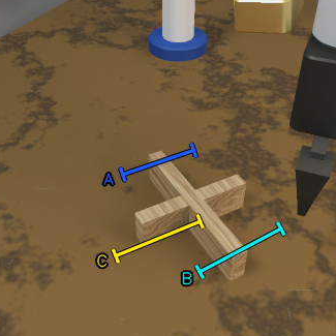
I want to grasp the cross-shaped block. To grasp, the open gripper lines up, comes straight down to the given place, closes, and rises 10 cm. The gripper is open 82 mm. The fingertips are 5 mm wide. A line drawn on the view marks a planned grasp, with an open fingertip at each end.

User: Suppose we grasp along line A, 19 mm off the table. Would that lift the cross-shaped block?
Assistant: Yes
